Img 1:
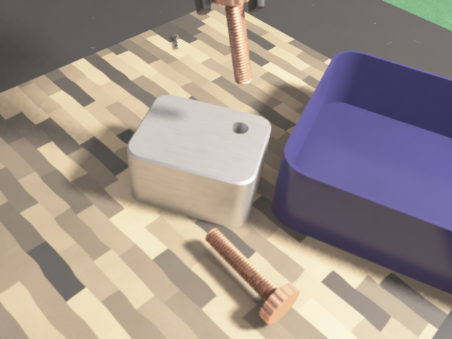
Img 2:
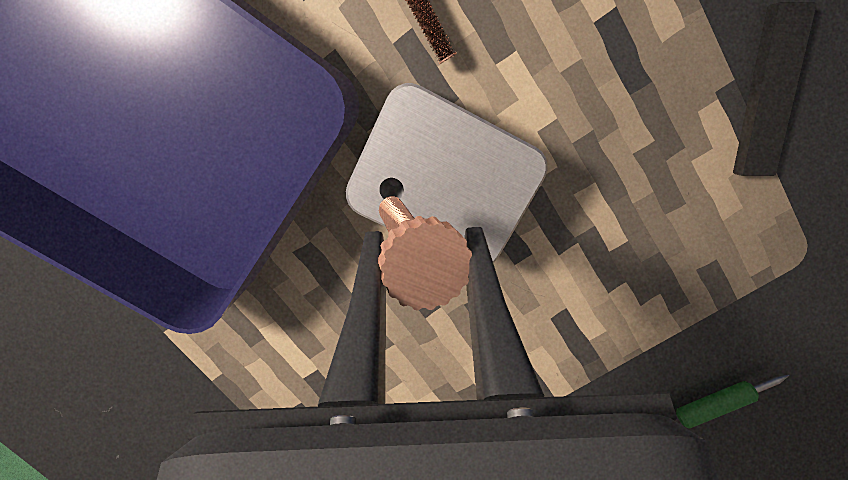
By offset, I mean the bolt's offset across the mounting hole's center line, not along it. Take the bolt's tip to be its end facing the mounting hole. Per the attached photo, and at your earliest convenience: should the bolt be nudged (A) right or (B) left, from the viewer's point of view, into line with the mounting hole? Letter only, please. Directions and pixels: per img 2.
B

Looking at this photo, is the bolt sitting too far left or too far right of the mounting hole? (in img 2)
It's sitting too far right.

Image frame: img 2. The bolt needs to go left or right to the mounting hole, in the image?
Left

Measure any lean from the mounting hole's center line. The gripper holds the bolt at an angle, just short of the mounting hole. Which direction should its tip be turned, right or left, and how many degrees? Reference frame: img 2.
Right, 12.0 degrees

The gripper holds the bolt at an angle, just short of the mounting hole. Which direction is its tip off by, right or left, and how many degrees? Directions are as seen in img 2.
Left, 12.0 degrees

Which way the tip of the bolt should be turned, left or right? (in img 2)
It should be turned to the right.
